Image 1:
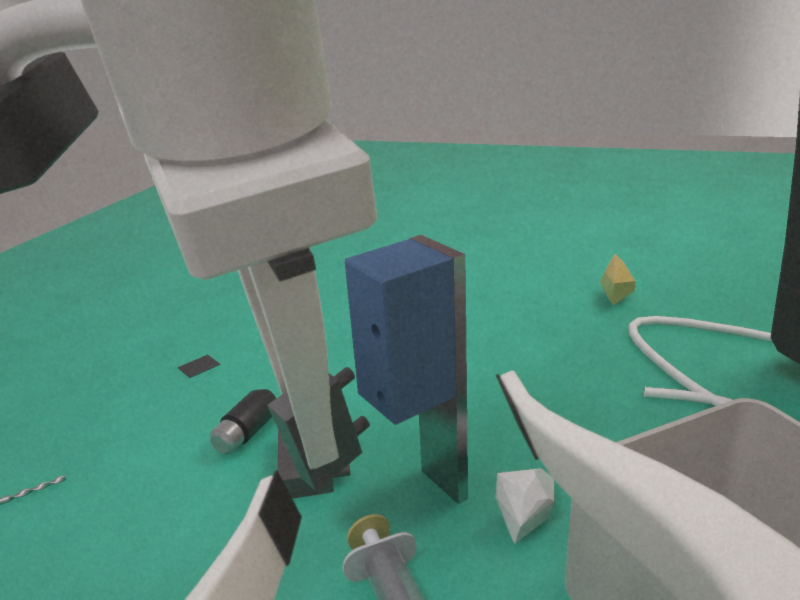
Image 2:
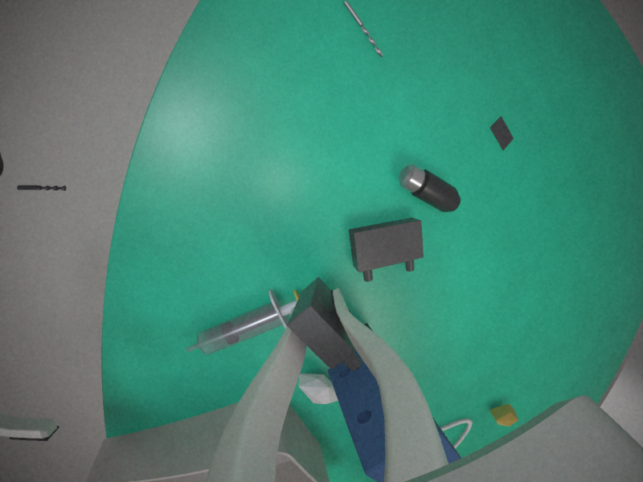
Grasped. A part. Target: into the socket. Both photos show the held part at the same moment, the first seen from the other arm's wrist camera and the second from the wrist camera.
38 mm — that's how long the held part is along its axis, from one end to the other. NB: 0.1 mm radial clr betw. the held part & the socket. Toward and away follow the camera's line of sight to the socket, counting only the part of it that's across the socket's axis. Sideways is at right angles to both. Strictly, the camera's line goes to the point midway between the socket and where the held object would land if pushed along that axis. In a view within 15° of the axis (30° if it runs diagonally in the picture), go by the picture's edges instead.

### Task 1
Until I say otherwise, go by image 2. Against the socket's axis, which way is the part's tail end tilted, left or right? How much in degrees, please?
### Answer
left, 4°

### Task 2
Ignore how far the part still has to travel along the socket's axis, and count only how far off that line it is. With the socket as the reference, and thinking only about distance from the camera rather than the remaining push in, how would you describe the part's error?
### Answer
Further from the camera than the target

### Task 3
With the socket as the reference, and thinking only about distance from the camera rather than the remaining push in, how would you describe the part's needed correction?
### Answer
Closer to the camera

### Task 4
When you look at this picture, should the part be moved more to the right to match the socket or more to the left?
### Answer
left

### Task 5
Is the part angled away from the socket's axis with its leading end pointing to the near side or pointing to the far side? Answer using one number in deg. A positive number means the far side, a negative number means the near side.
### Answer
-15

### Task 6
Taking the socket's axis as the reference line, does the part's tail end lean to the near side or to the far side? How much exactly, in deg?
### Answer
far side, 15°

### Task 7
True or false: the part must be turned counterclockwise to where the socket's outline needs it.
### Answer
True

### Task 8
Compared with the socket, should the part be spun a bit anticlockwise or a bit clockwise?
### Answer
anticlockwise

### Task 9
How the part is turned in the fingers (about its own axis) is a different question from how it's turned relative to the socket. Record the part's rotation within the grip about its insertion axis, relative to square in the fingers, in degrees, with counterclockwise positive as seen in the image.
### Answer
-2°

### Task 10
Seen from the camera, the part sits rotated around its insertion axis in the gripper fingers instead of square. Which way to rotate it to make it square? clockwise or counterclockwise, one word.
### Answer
counterclockwise
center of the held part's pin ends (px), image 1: [358, 397]
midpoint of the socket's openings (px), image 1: [378, 365]
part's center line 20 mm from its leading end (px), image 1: [324, 424]
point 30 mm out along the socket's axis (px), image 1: [316, 390]
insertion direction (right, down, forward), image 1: [0.82, -0.29, 0.49]
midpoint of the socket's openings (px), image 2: [353, 392]
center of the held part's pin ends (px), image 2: [355, 349]
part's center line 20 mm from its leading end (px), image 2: [329, 323]
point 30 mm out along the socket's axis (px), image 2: [317, 354]
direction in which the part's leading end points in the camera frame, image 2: [0.67, 0.74, 0.05]
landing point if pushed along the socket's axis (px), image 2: [360, 355]
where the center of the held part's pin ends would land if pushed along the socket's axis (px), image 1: [368, 393]
